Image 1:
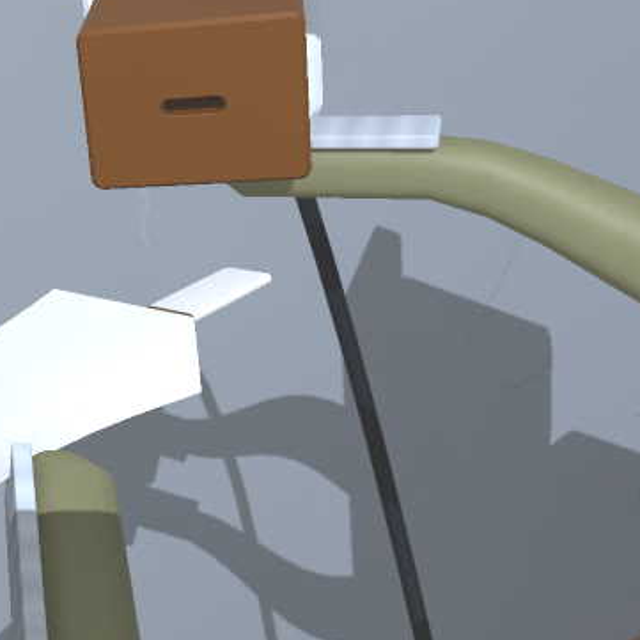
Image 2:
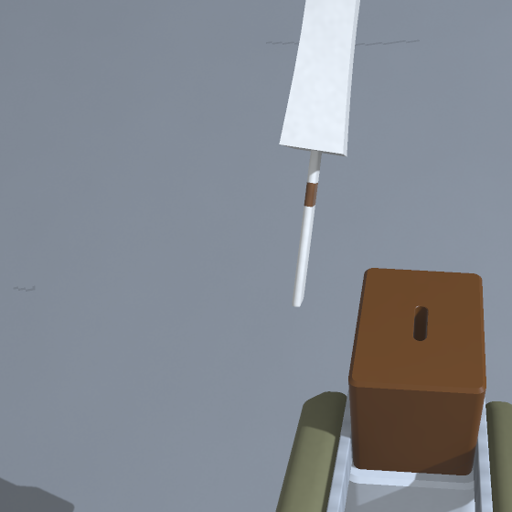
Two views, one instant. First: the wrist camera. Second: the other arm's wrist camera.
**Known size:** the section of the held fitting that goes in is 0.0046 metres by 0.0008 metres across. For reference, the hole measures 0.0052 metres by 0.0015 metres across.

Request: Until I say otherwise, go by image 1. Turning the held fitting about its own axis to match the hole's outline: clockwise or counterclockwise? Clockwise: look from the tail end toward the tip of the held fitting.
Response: Clockwise
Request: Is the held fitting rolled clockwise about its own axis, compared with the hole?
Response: No
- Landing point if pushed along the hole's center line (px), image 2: [302, 341]
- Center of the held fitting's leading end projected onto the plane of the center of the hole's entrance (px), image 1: [248, 242]
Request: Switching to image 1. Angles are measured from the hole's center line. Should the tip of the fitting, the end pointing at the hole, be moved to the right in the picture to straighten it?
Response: No
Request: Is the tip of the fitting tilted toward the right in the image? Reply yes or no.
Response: yes
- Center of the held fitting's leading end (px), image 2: [297, 302]
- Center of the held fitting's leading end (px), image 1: [248, 274]
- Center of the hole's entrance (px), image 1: [193, 106]
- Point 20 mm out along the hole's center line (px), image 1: [179, 206]
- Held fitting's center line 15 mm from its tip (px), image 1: [125, 337]
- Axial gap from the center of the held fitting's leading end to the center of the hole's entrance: 6 mm
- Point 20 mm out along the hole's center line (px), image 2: [428, 170]
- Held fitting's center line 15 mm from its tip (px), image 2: [316, 152]
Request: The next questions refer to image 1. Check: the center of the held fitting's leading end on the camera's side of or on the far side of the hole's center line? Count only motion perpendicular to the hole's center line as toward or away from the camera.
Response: Far side
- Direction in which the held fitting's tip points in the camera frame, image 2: [-0.15, 0.98, 0.15]
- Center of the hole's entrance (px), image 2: [420, 322]
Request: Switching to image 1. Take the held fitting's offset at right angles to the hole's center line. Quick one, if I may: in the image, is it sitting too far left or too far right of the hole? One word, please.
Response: right
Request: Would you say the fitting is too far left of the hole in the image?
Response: No
